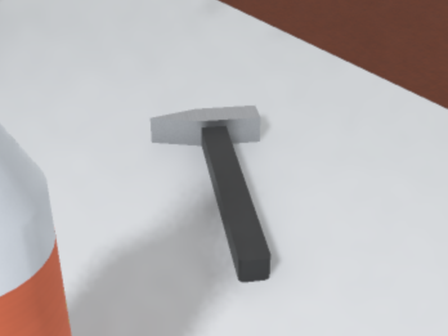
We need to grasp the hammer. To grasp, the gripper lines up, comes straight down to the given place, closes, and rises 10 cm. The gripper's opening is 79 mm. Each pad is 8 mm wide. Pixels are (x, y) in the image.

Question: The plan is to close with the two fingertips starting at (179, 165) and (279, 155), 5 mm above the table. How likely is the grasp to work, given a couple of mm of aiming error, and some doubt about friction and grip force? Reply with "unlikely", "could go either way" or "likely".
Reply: likely
